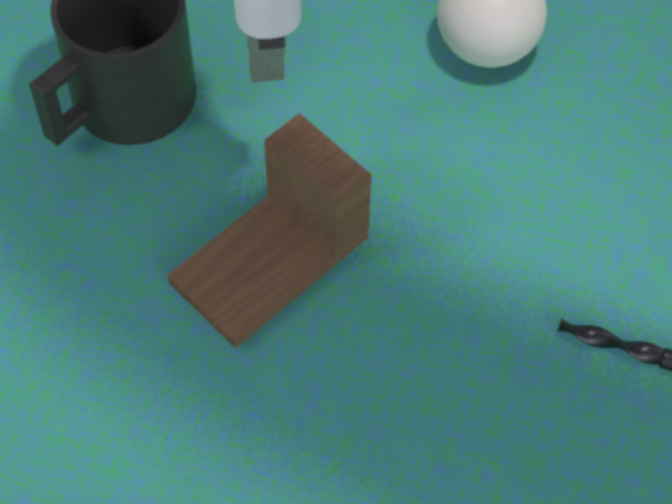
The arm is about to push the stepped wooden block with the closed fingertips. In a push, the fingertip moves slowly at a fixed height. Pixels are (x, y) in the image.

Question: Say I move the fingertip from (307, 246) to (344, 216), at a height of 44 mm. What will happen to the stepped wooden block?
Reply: It slides, and turns counterclockwise by about 25° (seen from above).
